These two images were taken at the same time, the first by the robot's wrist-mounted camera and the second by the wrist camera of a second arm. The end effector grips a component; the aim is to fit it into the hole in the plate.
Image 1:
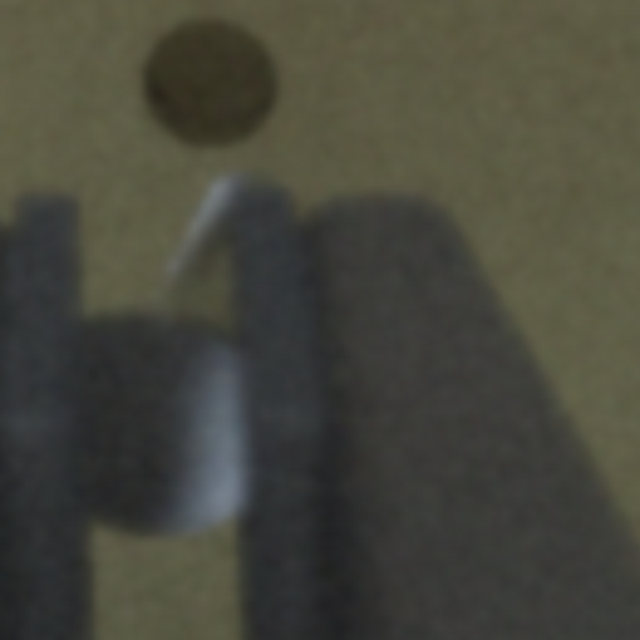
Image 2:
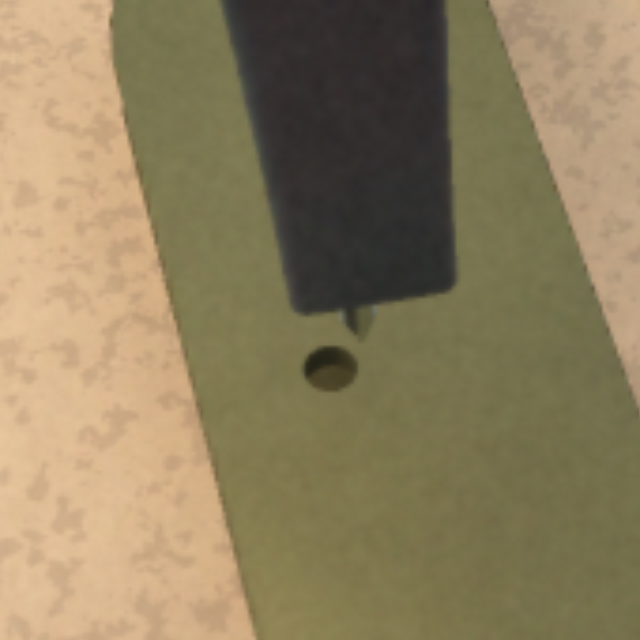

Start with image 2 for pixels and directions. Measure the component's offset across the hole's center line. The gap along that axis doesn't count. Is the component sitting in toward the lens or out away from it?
out
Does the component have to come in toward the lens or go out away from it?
in
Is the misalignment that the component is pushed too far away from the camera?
Yes
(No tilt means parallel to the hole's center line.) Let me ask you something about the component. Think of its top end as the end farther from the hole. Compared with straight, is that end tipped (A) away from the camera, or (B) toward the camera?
B
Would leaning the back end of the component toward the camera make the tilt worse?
Yes
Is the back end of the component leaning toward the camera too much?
Yes
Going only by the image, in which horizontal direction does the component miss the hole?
Rightward
